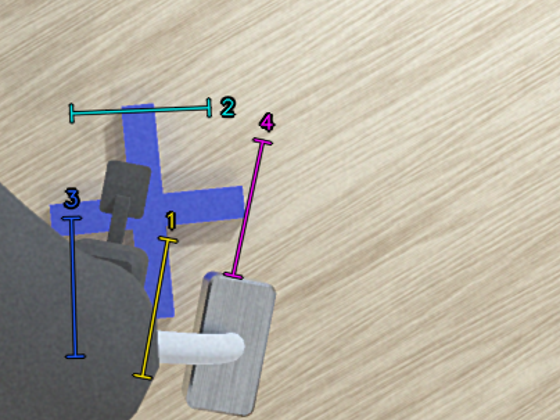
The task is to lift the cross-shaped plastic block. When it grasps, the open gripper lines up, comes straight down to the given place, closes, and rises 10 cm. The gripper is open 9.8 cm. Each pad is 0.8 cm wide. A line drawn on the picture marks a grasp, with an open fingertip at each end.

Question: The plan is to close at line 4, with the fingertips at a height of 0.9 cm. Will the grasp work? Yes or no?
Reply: No
